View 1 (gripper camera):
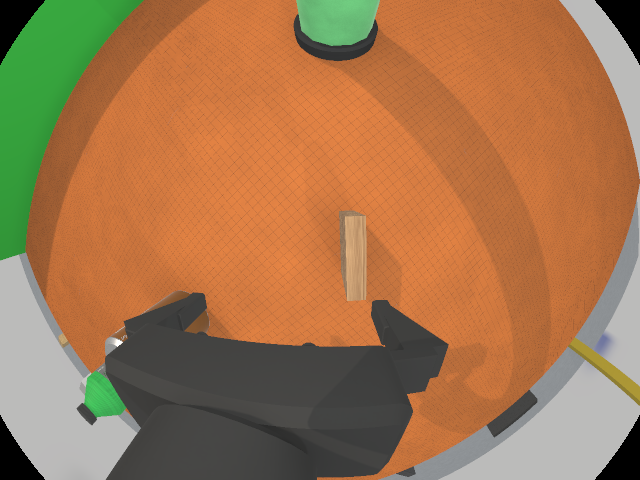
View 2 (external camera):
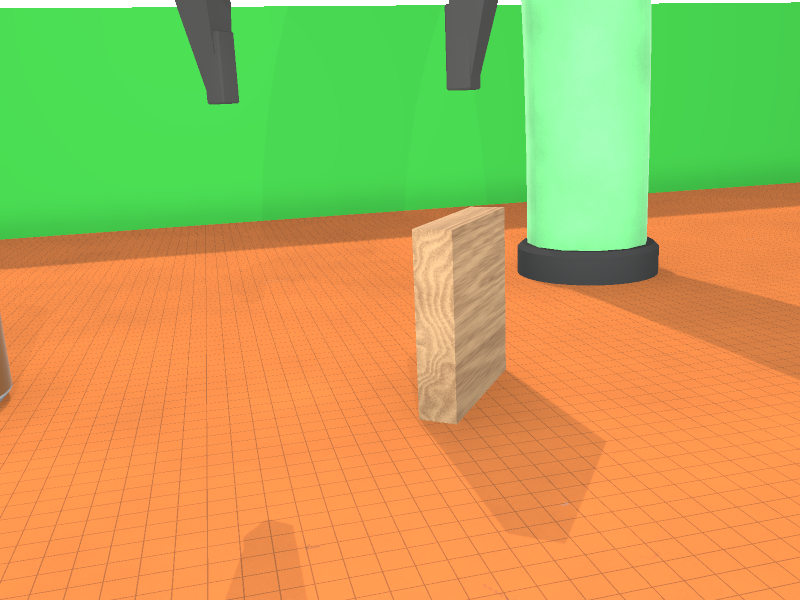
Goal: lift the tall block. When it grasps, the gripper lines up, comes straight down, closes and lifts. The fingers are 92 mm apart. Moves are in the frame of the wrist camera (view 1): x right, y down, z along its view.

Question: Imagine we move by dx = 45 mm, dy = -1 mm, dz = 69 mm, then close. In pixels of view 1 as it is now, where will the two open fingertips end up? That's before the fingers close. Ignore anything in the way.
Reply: (295, 281) and (404, 281)

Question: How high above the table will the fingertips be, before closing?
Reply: 43 mm

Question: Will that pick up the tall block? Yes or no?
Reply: Yes

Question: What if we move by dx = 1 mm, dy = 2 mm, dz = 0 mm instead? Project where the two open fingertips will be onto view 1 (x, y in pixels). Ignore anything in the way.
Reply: (208, 304) and (373, 311)

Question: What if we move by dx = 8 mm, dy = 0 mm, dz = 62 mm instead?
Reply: (250, 282) and (364, 285)

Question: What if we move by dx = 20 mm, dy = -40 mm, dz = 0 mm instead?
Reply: (235, 230) and (409, 232)

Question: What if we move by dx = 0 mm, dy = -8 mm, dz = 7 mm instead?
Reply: (210, 285) and (369, 291)

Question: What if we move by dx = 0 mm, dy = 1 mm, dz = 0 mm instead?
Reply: (206, 303) and (371, 311)

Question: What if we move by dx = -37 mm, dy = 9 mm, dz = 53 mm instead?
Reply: (197, 292) and (306, 299)

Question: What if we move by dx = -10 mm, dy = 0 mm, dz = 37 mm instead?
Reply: (217, 287) and (344, 292)

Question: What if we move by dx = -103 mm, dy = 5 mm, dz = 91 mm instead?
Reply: (165, 276) and (239, 282)
